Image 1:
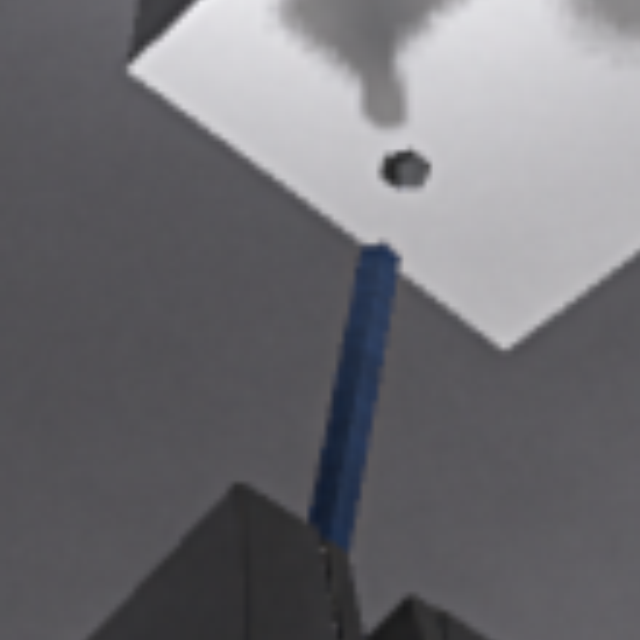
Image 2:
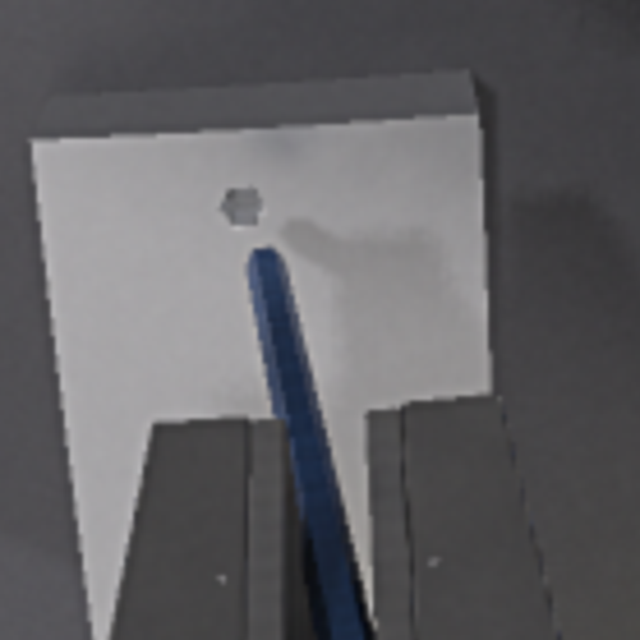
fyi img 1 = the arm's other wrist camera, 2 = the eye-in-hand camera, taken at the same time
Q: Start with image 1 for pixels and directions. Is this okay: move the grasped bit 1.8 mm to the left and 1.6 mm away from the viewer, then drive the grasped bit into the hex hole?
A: Not yet. That move goes the wrong way. Swing the grasped bit's back end 5° to the right and 5° away from the viewer, pivoting on its tip. Shift the grasped bit 1.8 mm to the right and 1.6 mm away from the viewer. Then guide it straight in.
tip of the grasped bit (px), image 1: (379, 258)
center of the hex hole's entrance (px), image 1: (405, 170)
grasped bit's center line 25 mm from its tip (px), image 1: (338, 480)
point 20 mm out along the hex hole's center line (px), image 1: (403, 344)
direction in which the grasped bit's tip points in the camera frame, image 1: [0.23, -0.69, 0.68]
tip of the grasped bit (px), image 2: (265, 262)
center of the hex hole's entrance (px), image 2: (243, 207)
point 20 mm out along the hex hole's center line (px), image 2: (231, 302)
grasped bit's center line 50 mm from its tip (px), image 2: (335, 592)
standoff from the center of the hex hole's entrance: 12.6 mm
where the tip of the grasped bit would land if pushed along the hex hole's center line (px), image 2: (270, 205)
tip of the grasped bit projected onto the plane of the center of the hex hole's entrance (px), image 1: (381, 153)
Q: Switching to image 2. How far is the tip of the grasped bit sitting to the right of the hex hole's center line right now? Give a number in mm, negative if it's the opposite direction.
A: +2.4
